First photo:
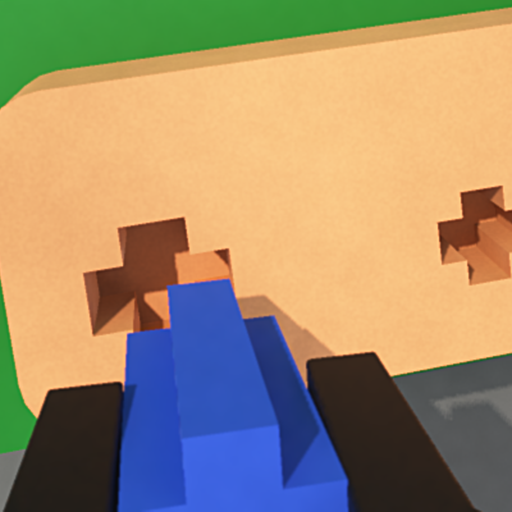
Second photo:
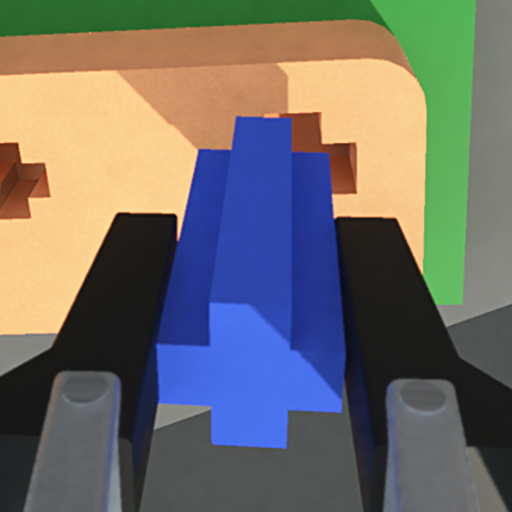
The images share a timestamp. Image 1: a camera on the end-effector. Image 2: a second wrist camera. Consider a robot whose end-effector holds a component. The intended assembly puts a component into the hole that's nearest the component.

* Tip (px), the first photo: [203, 354]
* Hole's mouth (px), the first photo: [161, 292]
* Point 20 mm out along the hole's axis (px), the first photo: [162, 342]
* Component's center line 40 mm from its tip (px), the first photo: [228, 491]
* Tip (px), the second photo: [262, 174]
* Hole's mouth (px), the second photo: [294, 170]
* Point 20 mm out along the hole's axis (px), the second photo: [296, 222]
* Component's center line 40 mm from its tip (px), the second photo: [253, 325]
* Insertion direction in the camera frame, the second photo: [0.04, -0.36, 0.93]
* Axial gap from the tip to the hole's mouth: 13.1 mm
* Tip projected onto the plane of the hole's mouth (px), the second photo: [263, 143]
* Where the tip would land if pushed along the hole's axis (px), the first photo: [199, 320]
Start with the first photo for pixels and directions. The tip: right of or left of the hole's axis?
Right
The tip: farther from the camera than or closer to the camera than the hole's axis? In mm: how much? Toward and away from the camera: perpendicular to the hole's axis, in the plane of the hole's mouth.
Farther, 5.8 mm
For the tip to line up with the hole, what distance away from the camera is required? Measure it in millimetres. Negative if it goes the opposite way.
-5.8
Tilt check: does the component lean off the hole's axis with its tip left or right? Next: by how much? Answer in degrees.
Left, 1 degree
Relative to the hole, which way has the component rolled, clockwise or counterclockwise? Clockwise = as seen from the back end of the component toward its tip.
Clockwise
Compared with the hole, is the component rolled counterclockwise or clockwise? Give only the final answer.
Clockwise
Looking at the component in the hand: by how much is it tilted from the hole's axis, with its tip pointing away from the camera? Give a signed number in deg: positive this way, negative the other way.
4
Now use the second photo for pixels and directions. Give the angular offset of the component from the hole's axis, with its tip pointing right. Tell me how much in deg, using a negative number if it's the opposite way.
1
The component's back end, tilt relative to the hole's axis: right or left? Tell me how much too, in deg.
Left, 1 degree
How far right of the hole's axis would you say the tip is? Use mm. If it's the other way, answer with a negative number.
-5.9
